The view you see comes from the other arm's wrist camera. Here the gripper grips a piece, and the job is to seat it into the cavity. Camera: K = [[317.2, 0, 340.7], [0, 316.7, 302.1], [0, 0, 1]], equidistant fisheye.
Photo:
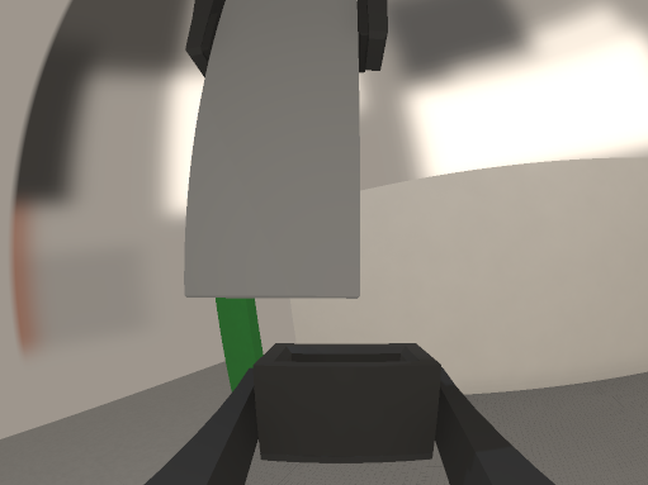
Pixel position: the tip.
(275, 296)
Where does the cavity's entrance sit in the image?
(346, 353)
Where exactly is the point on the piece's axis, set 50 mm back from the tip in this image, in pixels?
(283, 87)
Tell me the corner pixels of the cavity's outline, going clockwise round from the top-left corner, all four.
(291, 347), (400, 347), (411, 359), (282, 359)
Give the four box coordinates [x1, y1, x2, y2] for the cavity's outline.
[282, 347, 411, 359]
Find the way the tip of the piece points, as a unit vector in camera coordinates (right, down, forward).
[-0.01, 1.00, 0.07]
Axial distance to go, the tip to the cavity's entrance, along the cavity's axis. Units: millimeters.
18 mm
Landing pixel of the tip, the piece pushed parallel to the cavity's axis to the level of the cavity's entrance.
(277, 379)
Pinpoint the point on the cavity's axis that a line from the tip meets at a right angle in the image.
(346, 291)
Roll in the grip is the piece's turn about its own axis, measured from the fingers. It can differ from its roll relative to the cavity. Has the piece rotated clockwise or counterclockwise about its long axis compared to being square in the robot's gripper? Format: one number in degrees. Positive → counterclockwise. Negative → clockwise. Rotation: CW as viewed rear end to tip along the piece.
0
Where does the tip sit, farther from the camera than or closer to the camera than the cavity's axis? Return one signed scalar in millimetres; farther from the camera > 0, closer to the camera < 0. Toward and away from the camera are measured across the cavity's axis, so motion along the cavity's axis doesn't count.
-25
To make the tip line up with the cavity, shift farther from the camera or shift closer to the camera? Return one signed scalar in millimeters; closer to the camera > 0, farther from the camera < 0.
-25
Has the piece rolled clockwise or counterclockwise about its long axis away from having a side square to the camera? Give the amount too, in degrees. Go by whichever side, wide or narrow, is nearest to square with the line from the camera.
Clockwise, 12°
